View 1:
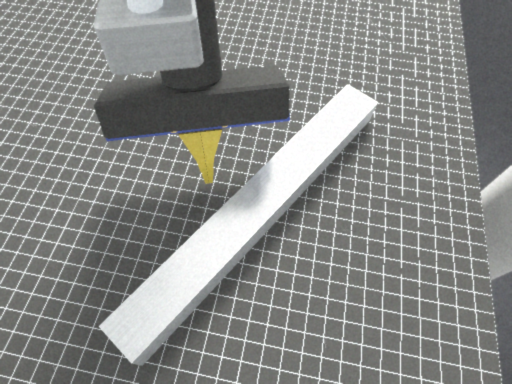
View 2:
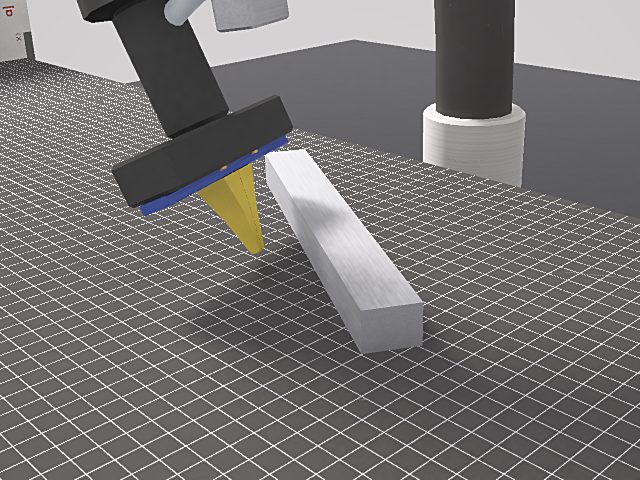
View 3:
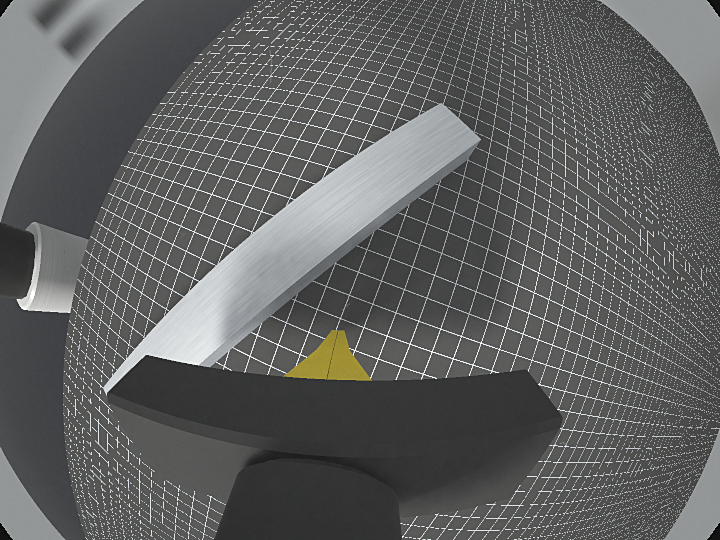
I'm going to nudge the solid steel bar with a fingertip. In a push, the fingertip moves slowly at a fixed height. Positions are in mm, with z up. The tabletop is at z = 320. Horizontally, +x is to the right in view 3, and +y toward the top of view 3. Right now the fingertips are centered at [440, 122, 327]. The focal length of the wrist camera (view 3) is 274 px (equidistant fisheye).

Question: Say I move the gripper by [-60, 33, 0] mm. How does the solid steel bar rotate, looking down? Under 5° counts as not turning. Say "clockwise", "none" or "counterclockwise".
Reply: clockwise

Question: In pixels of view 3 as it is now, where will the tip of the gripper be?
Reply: [227, 267]
